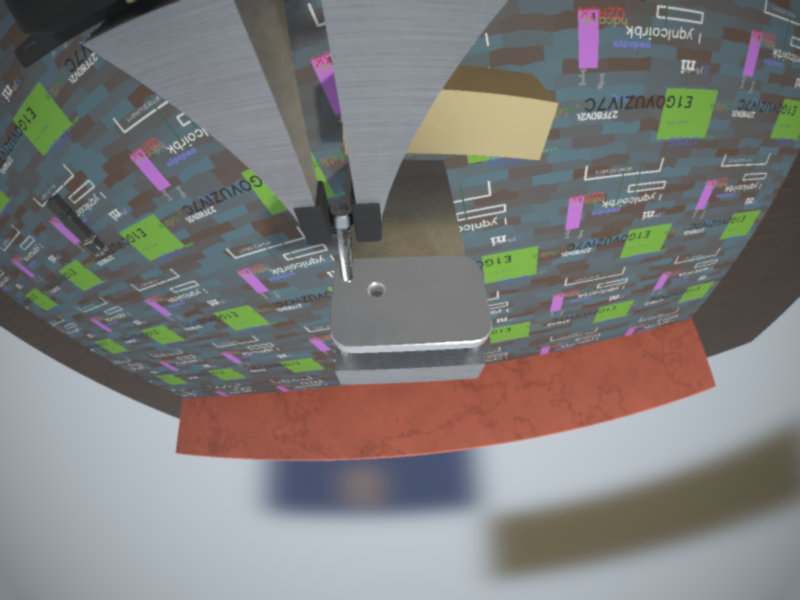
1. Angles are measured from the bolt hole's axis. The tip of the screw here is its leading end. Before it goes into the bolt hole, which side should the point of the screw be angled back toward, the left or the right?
It should be angled back toward the right.
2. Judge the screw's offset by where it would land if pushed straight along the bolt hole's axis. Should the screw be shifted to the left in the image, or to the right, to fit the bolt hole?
It should be shifted to the right.
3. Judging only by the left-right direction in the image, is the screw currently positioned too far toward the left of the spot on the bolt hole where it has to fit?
Yes
